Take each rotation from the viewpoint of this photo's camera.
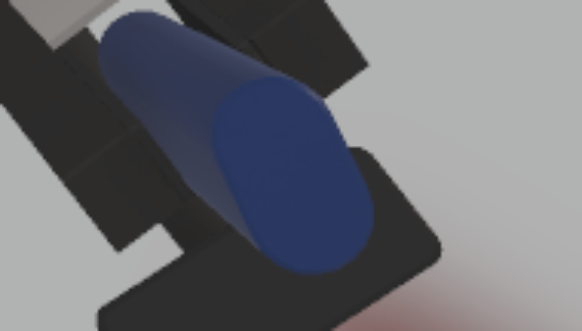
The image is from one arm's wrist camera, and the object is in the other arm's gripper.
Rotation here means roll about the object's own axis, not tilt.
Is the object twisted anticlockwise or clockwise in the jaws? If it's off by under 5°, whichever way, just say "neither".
Clockwise
